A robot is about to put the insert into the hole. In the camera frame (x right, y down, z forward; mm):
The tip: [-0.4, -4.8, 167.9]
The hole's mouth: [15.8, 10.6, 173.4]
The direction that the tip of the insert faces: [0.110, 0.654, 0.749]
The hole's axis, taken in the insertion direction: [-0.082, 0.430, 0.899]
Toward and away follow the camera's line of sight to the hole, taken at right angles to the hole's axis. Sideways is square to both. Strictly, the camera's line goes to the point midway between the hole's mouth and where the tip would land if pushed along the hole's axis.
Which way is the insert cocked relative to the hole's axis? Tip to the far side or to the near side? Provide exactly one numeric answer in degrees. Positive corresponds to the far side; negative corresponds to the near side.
-12
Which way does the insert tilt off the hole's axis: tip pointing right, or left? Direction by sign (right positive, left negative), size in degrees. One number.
15
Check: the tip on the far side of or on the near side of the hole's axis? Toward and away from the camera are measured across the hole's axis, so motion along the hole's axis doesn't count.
Far side
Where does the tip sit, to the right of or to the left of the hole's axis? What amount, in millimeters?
Left, 19.6 mm
